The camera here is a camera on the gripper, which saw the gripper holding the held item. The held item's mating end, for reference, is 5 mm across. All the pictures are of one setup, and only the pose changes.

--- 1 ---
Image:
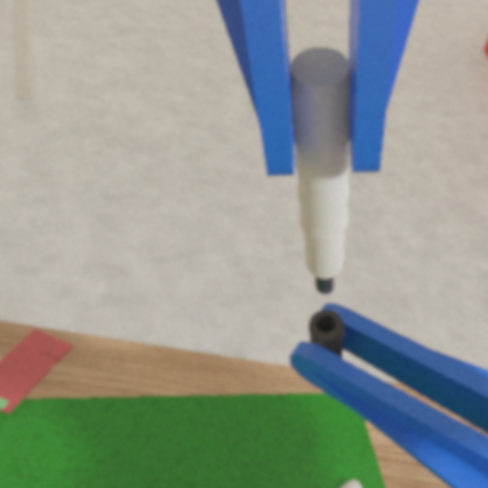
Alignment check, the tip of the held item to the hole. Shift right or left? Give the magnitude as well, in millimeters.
0.0 mm
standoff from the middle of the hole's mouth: 20.1 mm

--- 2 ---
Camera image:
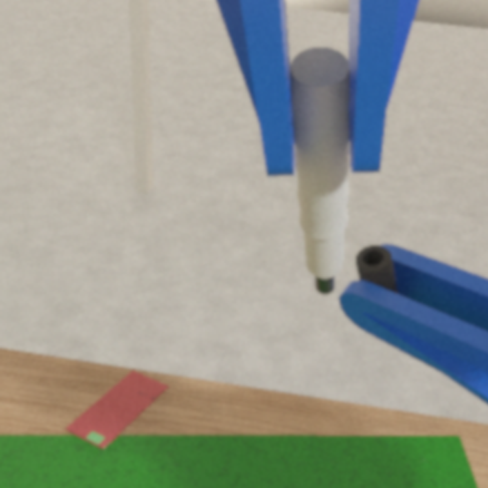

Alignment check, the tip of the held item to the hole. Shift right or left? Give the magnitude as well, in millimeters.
right, 13.6 mm
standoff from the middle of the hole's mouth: 2.7 mm

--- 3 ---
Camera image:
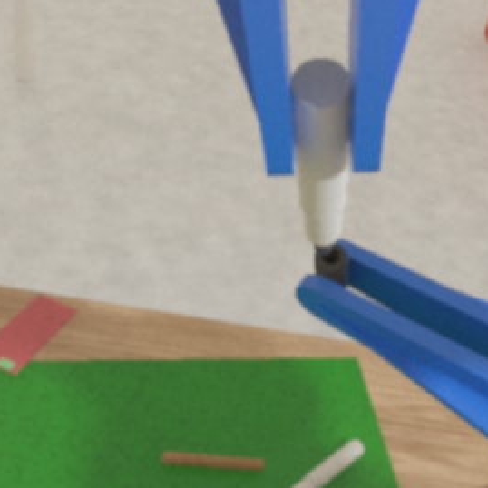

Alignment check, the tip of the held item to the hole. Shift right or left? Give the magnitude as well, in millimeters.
right, 2.1 mm
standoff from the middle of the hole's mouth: 15.3 mm

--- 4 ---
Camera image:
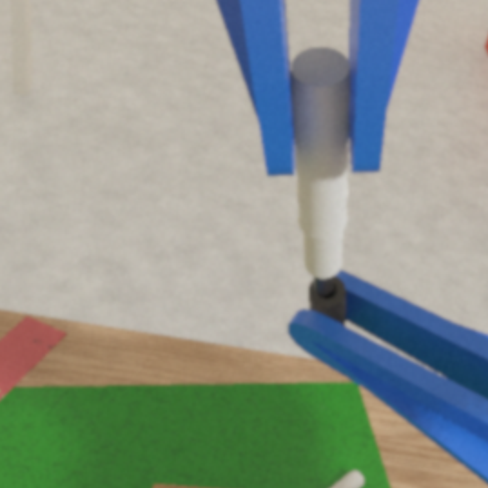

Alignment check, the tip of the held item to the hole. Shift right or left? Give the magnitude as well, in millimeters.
right, 0.9 mm
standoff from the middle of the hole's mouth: 2.4 mm

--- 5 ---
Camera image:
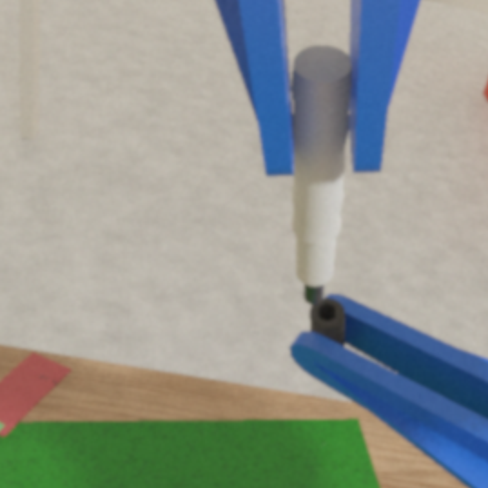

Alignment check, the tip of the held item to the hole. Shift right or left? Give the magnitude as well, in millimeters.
right, 3.4 mm
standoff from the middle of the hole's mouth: 15.7 mm

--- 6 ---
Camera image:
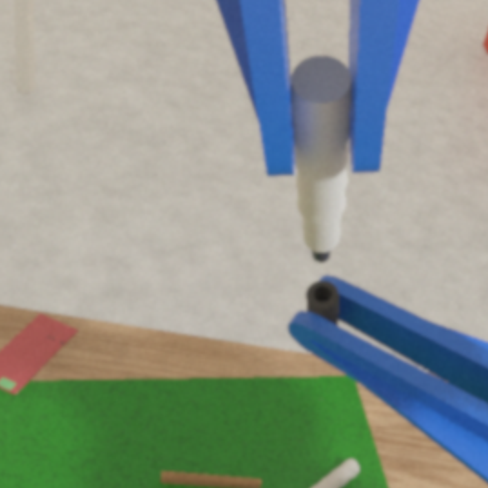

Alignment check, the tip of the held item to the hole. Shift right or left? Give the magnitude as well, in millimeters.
0.0 mm
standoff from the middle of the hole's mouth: 27.2 mm
